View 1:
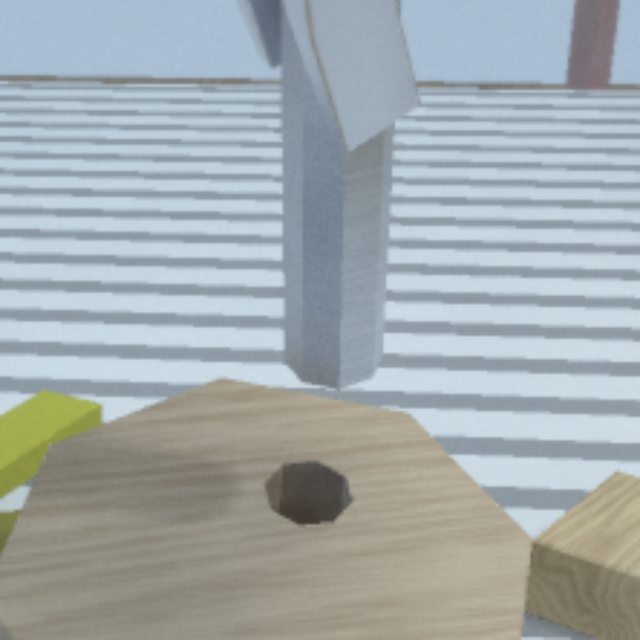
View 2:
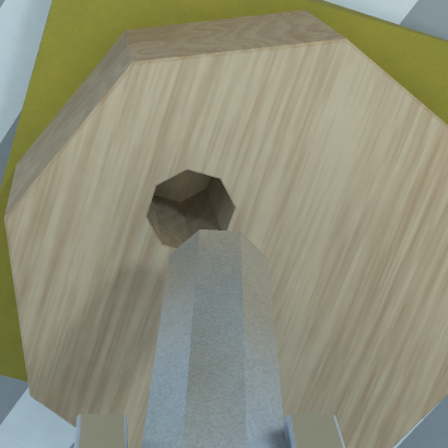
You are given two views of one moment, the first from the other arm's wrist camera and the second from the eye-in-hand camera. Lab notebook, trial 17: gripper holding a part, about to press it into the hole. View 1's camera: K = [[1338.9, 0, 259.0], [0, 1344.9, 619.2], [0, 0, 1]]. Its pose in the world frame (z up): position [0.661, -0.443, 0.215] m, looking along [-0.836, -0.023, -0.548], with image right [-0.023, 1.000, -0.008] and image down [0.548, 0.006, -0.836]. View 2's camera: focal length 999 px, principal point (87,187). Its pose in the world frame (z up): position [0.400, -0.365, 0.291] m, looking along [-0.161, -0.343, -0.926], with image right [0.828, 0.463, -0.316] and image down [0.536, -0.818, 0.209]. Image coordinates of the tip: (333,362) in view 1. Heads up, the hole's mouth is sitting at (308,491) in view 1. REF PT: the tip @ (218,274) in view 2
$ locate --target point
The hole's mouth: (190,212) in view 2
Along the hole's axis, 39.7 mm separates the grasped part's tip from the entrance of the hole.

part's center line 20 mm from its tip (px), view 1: (335,276)
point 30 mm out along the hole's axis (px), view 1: (320,394)
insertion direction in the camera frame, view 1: [-0.05, 0.61, 0.79]
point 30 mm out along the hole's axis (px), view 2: (205,262)
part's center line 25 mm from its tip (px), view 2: (216,333)
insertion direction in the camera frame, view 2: [0.00, -0.31, 0.95]
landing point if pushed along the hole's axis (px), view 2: (196,206)
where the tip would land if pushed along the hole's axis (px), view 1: (316,493)

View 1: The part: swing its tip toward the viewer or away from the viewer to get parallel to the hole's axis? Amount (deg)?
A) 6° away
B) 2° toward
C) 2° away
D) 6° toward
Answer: A

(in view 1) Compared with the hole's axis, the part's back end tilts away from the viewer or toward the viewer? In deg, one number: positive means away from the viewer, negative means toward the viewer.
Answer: +6

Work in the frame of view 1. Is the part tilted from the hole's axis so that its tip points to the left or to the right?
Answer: right

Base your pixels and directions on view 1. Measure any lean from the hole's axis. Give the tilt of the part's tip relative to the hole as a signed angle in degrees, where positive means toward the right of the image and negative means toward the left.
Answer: +5°
